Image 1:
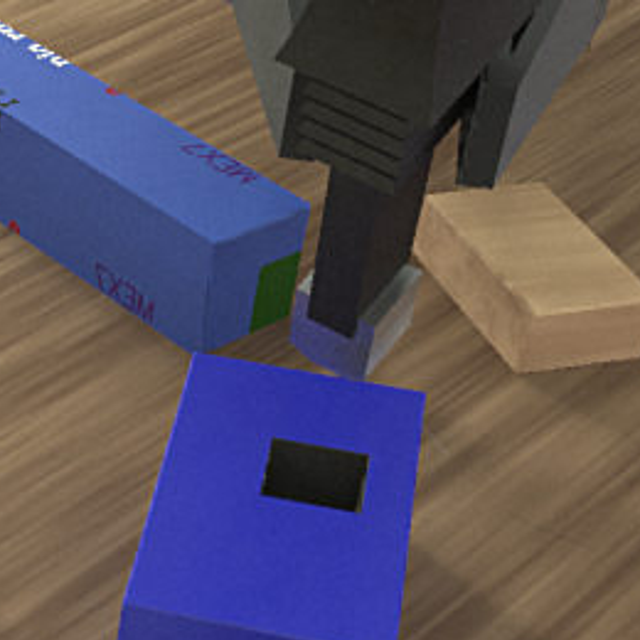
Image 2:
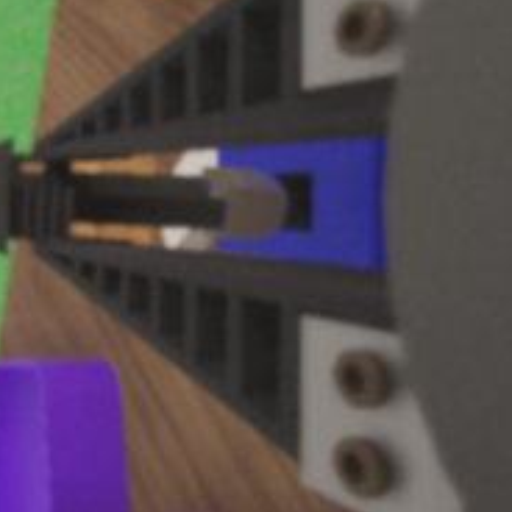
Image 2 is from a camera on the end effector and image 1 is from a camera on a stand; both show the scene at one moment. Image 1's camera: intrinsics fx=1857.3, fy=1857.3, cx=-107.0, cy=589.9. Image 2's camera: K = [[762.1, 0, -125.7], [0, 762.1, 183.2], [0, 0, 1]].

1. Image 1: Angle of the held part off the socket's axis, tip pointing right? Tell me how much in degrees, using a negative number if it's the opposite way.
1.0

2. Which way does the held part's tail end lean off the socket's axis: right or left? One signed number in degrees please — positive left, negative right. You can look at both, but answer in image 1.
1.0

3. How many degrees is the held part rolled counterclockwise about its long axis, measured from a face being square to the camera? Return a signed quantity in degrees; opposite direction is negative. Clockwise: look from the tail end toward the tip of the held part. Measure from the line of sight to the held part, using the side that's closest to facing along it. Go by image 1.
-23.3

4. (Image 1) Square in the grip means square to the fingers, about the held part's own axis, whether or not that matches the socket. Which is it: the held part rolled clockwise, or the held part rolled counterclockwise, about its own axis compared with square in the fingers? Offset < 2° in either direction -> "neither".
clockwise

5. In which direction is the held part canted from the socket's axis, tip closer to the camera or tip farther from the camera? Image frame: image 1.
farther

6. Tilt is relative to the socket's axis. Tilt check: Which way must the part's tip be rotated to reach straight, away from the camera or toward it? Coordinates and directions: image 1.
The tip must be rotated 16.5° toward the camera.

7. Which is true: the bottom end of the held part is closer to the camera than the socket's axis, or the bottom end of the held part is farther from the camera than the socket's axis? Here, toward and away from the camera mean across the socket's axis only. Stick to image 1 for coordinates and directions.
farther

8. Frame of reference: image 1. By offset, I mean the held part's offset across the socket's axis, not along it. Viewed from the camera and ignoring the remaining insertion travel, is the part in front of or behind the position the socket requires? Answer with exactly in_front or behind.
behind

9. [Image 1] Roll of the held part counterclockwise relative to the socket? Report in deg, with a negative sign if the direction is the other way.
-23.6

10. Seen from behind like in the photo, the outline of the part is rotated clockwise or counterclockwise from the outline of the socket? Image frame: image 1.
clockwise
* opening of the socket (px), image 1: (315, 474)
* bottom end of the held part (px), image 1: (344, 355)
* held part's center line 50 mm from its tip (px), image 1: (400, 69)
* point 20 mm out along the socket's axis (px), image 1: (343, 350)
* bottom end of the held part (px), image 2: (281, 204)
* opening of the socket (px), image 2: (293, 201)
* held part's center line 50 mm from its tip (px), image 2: (35, 195)
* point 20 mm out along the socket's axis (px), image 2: (208, 200)
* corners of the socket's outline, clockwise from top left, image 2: (276, 173), (312, 171), (312, 231), (275, 229)
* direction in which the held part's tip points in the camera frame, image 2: [0.98, 0.03, -0.20]
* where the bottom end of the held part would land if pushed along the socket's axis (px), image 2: (331, 205)
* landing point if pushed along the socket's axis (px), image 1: (330, 421)
